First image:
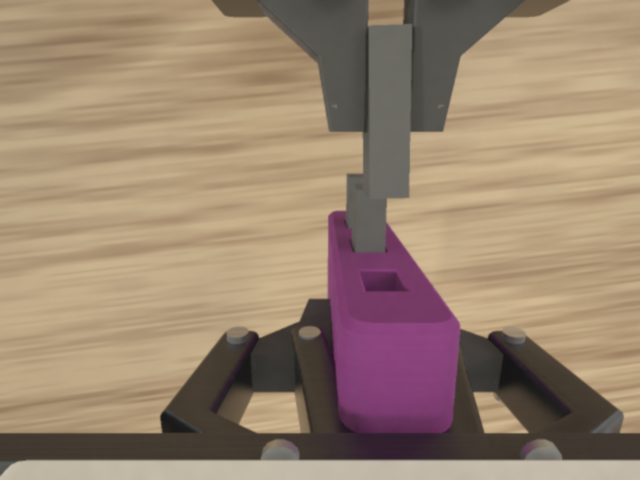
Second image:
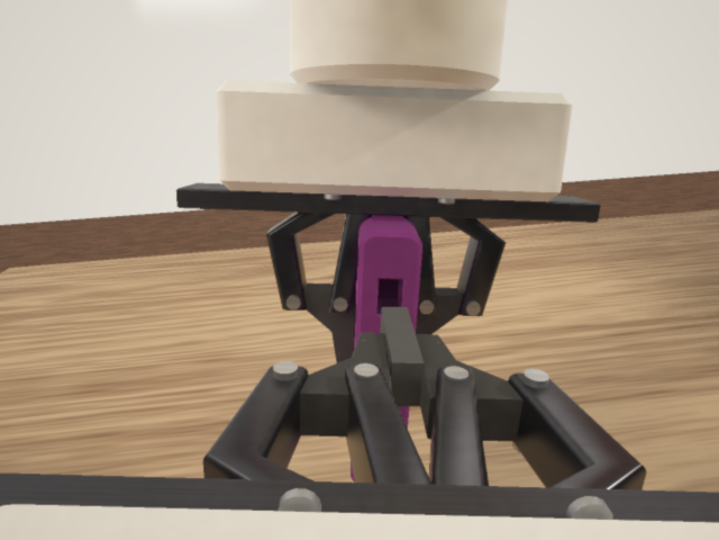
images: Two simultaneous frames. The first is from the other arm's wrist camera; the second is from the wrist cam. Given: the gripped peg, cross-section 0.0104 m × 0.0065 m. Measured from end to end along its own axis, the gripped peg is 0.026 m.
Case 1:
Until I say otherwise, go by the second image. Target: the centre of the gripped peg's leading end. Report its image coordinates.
x=393, y=325
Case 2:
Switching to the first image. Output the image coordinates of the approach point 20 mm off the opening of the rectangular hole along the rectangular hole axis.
x=386, y=167
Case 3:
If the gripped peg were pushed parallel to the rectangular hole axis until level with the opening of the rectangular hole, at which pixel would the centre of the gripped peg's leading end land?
x=381, y=276
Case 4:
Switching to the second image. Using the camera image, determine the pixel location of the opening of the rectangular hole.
x=390, y=297
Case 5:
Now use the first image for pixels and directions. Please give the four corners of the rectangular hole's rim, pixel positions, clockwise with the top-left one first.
x=359, y=269, x=396, y=269, x=407, y=290, x=365, y=290
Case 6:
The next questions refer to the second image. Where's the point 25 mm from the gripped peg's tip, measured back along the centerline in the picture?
x=405, y=381
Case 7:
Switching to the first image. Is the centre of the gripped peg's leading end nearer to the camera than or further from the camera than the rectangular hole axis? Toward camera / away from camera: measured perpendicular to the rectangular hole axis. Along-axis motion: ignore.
Further
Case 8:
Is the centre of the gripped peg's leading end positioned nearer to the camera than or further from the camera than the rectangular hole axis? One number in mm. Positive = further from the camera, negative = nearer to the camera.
1.5
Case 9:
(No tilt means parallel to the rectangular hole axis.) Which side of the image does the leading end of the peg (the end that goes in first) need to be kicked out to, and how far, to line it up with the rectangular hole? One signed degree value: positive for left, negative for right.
1.9°
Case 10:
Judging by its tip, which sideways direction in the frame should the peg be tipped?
Left
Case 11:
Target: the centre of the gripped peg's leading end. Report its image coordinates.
x=384, y=194
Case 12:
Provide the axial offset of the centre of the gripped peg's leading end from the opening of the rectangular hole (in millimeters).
15.1 mm
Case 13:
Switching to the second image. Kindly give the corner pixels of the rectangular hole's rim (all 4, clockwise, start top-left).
x=378, y=279, x=403, y=280, x=401, y=315, x=376, y=314
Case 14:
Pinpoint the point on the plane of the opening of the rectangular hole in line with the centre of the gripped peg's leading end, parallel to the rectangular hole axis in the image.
x=389, y=302
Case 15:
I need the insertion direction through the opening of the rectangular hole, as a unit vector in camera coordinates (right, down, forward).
[0.00, -0.31, 0.95]
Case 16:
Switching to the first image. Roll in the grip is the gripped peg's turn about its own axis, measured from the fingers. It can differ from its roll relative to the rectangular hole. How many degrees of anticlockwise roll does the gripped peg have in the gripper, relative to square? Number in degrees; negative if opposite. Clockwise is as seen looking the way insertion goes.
0.0
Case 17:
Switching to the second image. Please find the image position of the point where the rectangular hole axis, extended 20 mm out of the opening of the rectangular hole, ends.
x=395, y=328
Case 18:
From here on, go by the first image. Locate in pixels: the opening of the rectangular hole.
x=382, y=279
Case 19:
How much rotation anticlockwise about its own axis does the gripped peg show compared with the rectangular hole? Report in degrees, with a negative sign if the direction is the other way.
0.0
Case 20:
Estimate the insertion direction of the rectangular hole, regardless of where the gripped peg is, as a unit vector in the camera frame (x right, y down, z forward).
[0.00, 0.97, 0.24]
